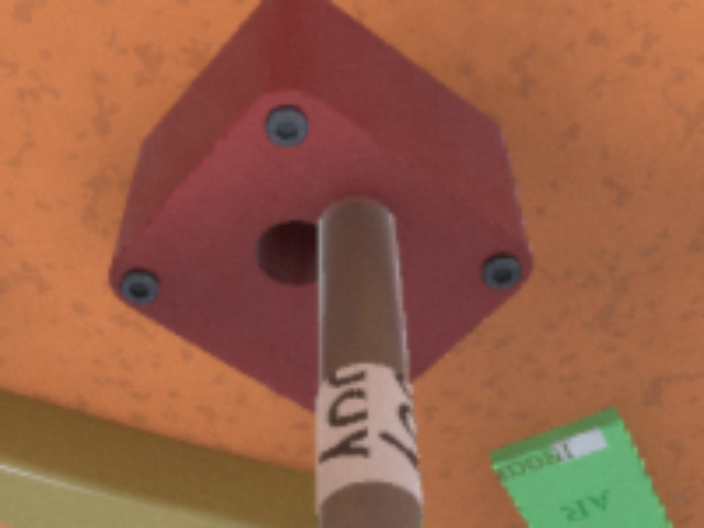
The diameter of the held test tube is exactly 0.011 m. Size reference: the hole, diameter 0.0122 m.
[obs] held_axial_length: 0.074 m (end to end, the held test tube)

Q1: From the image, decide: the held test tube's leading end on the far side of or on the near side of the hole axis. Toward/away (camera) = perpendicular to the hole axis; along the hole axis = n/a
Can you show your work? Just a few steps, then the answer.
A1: Tip at (356, 224), hole at (295, 254)
Gap along the axis ≈ 2.1 mm
Pushed straight in, it lands at (356, 216)
Its miss has a component of 37.9 px to the near side
Scale that way ≈ 5.49 px/mm
Offset = 37.9 / 5.49 = 6.9 mm
Final answer: near side
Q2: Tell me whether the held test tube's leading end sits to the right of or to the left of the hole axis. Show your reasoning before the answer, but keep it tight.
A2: Tip at (356, 224), hole at (295, 254)
Gap along the axis ≈ 2.1 mm
Pushed straight in, it lands at (356, 216)
Its miss has a component of 60.1 px right
Scale that way ≈ 6.86 px/mm
Offset = 60.1 / 6.86 = 8.8 mm
Final answer: right
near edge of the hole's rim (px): (295, 220)
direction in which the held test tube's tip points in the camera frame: [-0.01, -0.47, 0.88]
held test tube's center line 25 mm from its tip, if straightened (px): (360, 341)
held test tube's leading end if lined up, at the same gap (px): (295, 262)
